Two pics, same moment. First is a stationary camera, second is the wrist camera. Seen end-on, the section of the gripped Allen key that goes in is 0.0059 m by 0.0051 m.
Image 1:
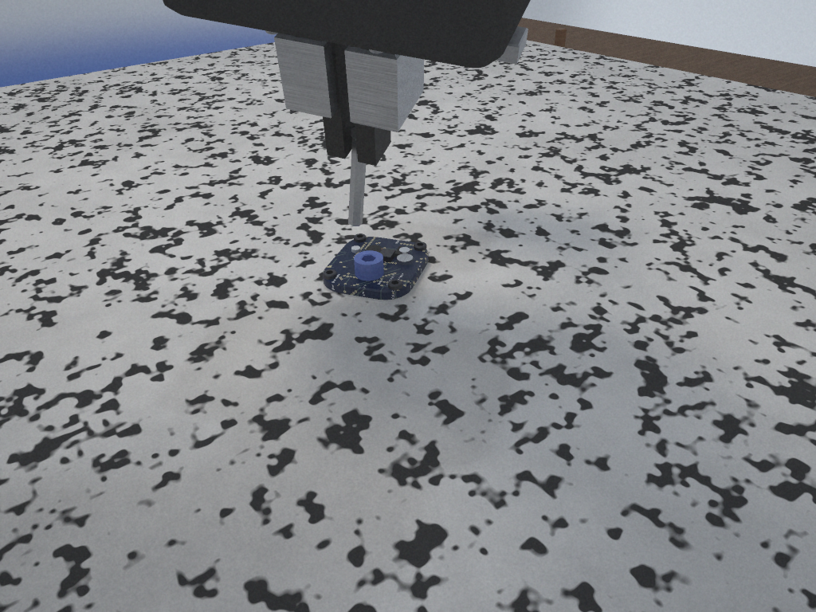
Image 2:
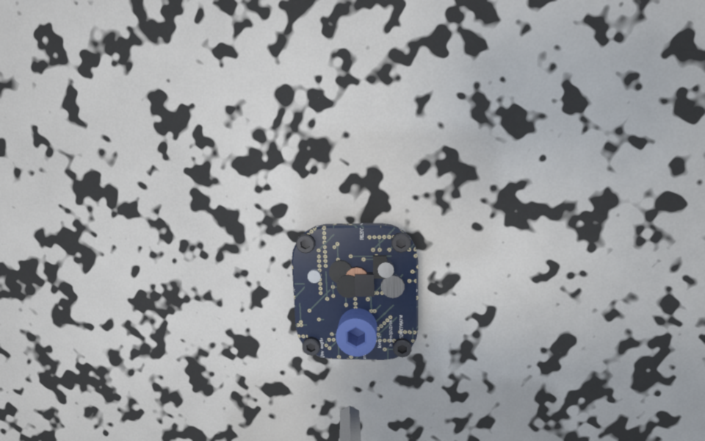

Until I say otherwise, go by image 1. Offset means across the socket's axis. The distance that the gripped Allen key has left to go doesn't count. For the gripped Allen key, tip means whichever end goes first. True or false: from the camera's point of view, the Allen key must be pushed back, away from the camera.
True
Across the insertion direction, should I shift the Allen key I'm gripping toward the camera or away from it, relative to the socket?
I should shift it away from the camera.
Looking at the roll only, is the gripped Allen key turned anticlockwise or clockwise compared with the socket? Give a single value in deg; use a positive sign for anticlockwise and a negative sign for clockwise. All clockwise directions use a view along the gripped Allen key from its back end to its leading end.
-1
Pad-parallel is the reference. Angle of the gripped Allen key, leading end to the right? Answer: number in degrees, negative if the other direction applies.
0
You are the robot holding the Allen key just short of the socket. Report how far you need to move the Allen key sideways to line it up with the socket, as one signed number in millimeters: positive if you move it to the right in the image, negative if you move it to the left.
+4.6 mm
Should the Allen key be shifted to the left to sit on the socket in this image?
No
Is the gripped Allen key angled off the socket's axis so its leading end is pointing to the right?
No
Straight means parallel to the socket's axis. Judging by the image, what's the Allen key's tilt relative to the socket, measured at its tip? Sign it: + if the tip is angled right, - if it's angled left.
-7°
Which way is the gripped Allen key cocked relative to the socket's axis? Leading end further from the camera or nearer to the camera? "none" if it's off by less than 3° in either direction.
none
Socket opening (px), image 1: (368, 257)
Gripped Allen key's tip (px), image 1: (355, 223)
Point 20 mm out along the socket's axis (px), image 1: (365, 216)
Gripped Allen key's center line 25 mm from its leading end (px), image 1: (358, 166)
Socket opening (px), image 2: (356, 337)
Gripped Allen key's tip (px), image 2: (349, 414)
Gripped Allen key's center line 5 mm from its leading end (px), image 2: (350, 427)
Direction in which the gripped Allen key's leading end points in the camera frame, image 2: [-0.02, -0.15, 0.99]
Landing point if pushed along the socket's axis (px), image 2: (356, 369)
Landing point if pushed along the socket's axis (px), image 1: (358, 269)
